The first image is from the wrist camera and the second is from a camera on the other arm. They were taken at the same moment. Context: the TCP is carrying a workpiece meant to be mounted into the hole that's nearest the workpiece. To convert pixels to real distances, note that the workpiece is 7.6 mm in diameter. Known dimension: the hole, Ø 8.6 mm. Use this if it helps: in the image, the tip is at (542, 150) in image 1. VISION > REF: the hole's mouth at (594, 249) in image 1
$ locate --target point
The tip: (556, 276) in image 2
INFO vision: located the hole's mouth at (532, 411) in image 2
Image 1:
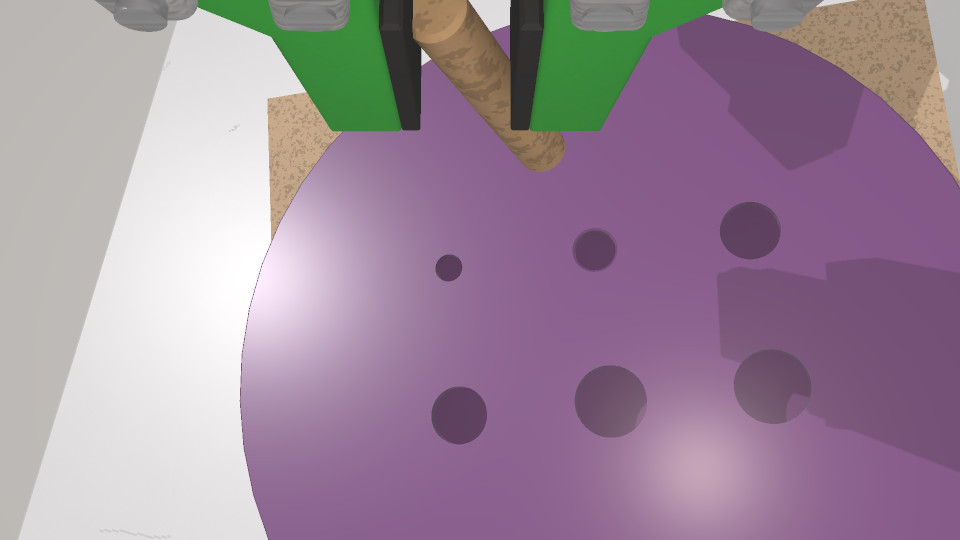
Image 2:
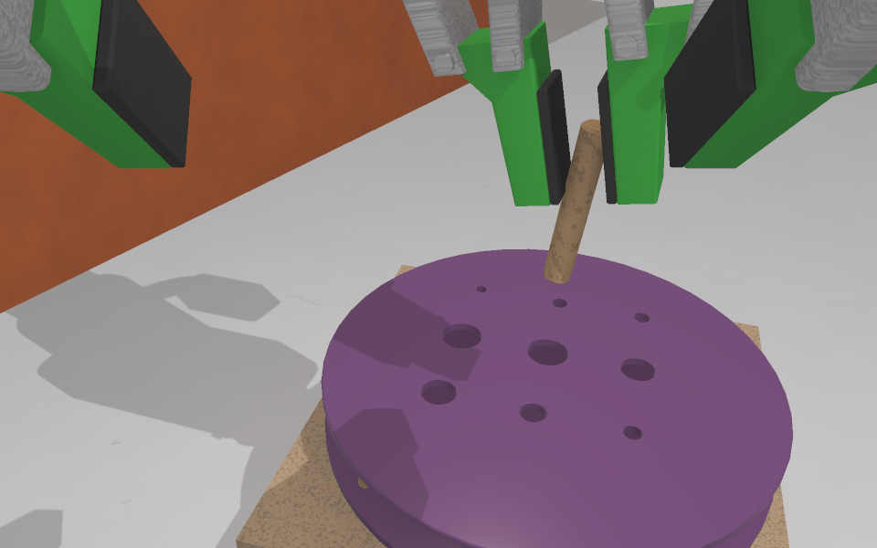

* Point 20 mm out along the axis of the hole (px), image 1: (583, 226)

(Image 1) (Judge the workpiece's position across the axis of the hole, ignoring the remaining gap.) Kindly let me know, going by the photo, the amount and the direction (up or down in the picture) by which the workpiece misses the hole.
Up, 4 mm

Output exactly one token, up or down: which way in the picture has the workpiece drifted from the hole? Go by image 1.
up
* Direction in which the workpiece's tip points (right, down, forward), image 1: [0.33, 0.23, 0.92]

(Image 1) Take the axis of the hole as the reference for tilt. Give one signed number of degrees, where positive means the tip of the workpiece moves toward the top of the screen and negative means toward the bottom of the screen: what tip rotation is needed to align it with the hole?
2

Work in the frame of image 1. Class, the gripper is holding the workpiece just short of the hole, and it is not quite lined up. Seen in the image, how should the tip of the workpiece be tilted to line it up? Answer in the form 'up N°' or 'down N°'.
up 2°
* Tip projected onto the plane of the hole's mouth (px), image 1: (583, 233)
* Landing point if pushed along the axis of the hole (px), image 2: (536, 421)
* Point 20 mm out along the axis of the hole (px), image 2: (538, 364)

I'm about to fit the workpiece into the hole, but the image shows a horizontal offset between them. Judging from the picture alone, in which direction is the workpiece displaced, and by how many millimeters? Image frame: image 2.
Right, 2 mm.

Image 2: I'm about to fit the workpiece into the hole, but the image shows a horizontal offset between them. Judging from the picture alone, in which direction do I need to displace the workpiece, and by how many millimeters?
Left, 2 mm.
